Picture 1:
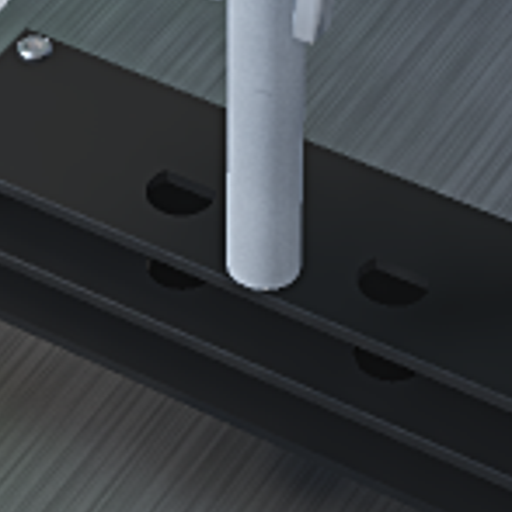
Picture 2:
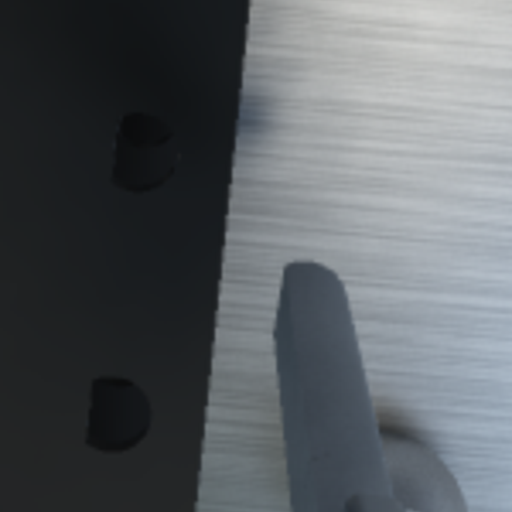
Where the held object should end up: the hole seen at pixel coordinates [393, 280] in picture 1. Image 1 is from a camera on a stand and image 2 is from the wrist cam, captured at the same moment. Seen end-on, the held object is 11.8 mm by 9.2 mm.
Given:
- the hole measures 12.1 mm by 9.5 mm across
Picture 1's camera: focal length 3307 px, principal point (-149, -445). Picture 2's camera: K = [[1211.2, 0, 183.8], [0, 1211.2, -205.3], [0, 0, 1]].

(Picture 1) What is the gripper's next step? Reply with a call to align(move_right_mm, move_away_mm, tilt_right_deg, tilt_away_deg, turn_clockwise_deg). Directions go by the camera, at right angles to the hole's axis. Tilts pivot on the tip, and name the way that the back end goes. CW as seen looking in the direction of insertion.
align(21.0, 16.7, 0, 0, -3)
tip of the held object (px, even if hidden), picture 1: (263, 266)
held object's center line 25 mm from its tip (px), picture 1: (265, 149)
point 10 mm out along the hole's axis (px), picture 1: (395, 236)
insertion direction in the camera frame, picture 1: [0.05, 0.85, 0.52]
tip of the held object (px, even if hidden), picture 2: (303, 300)
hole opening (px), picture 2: (137, 152)
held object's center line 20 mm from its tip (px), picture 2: (316, 386)
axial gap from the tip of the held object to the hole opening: 17.4 mm
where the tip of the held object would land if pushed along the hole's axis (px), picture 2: (294, 242)
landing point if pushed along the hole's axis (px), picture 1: (262, 344)
